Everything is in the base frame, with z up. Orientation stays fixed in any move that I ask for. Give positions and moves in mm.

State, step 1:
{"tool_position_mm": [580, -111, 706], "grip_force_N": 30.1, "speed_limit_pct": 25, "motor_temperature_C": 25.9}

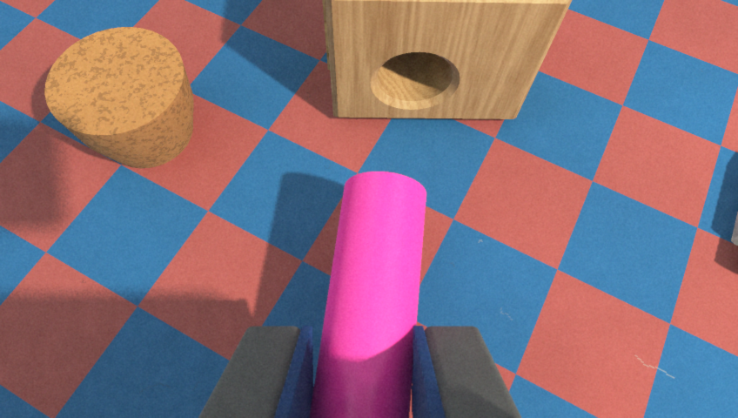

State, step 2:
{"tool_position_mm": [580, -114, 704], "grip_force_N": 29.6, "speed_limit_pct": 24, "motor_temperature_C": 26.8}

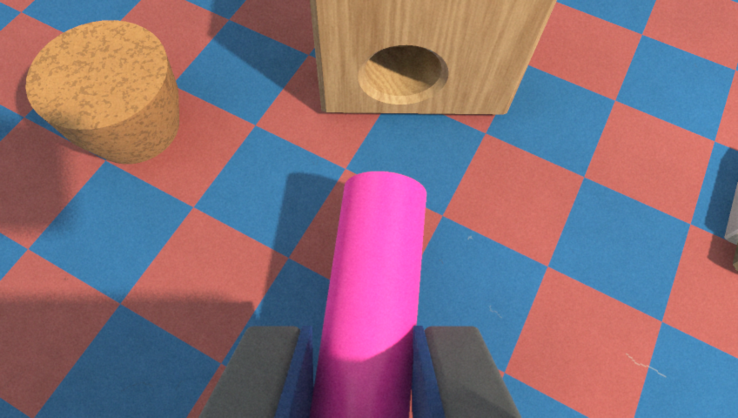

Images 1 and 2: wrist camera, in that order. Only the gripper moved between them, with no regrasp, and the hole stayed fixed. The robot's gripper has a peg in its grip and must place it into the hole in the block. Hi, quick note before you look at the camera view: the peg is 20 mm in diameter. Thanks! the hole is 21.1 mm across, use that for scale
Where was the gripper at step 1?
[580, -111, 706]
